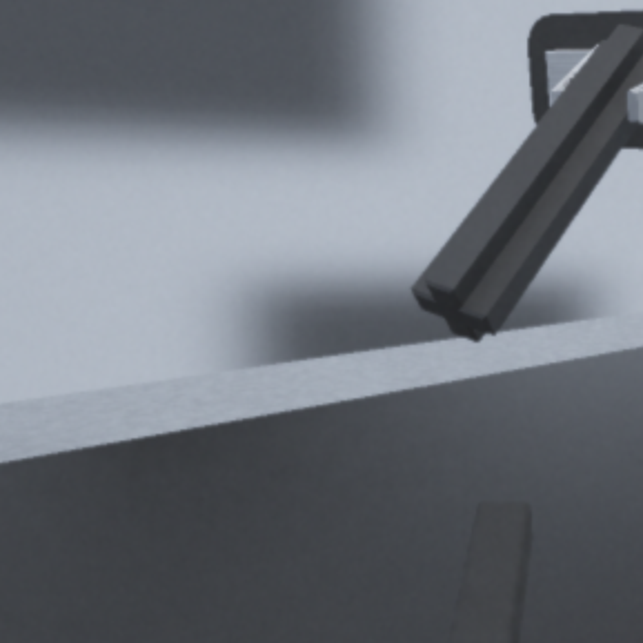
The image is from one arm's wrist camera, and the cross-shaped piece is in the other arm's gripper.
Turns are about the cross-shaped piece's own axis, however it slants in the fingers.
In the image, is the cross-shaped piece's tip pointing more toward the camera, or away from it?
Toward
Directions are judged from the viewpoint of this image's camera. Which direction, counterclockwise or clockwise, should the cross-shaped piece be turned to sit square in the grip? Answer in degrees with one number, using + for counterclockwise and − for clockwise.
13
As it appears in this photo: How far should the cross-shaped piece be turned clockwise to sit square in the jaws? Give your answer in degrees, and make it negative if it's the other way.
-13
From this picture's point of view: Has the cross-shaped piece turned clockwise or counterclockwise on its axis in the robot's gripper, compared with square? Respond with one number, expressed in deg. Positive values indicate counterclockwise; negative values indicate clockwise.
-13
